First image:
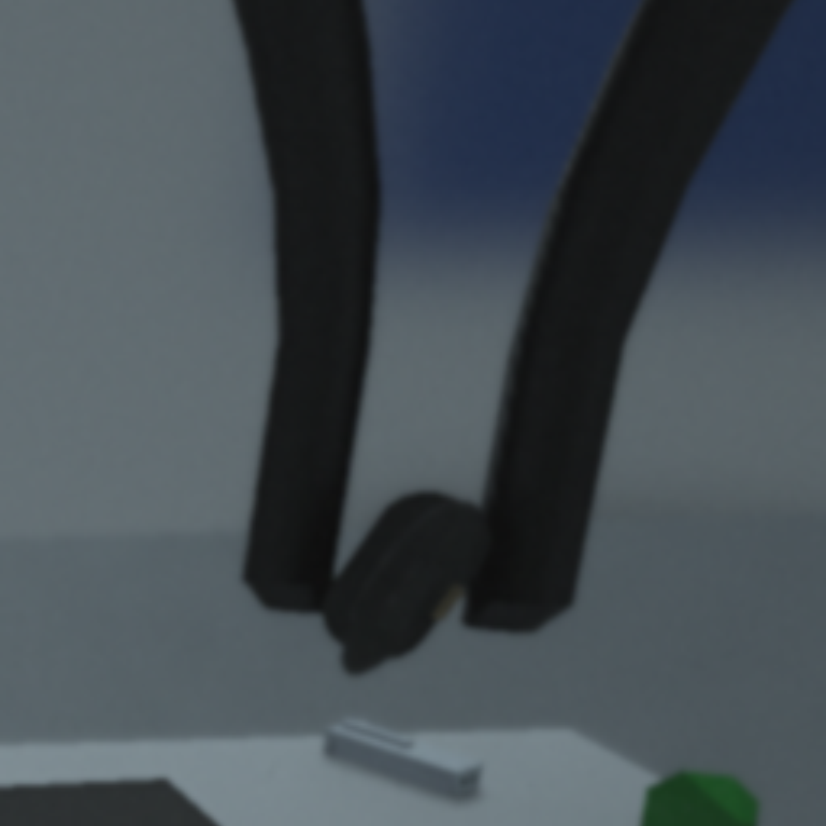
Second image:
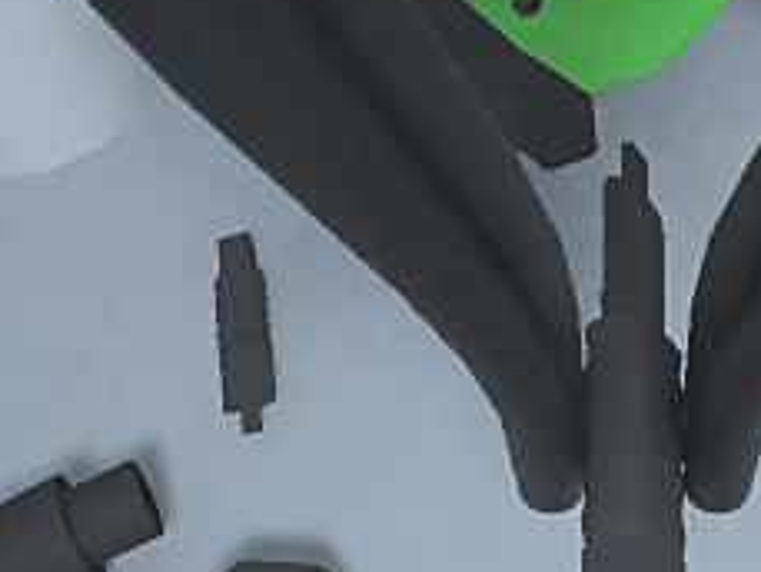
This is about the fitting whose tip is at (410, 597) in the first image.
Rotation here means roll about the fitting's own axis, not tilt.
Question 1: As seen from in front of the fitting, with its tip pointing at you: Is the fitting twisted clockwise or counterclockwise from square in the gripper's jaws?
clockwise
